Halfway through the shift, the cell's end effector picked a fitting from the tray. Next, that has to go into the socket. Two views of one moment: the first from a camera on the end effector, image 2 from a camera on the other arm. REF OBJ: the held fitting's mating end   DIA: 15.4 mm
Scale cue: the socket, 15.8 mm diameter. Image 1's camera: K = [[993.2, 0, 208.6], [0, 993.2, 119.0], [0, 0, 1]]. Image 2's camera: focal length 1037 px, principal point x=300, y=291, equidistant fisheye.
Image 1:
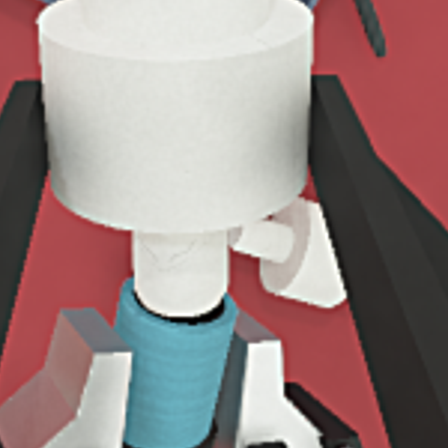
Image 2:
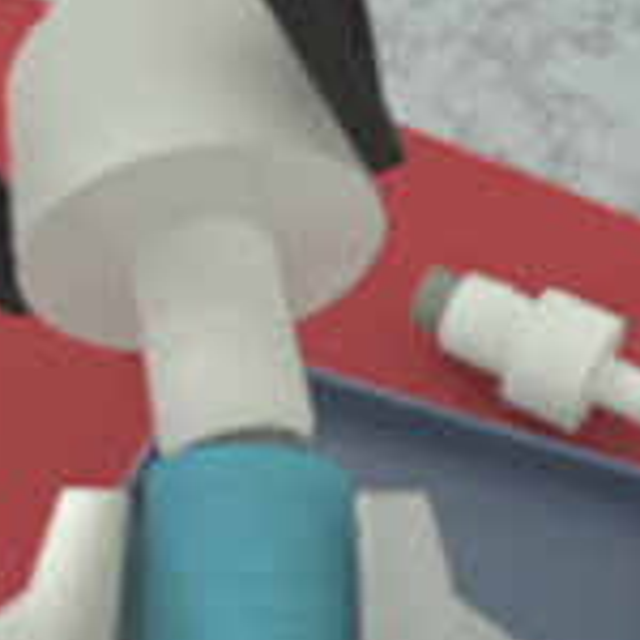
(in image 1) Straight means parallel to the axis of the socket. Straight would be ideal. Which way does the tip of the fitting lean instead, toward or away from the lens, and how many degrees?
Away from the lens, 4°
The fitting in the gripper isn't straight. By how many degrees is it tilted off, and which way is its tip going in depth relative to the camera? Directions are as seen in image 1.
4°, tip away from the camera
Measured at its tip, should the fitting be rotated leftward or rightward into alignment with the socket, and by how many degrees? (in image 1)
Leftward, 11°
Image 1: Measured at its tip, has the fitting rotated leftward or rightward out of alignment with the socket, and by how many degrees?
Rightward, 11°
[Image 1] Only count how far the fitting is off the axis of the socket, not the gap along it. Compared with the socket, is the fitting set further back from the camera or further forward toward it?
Further forward
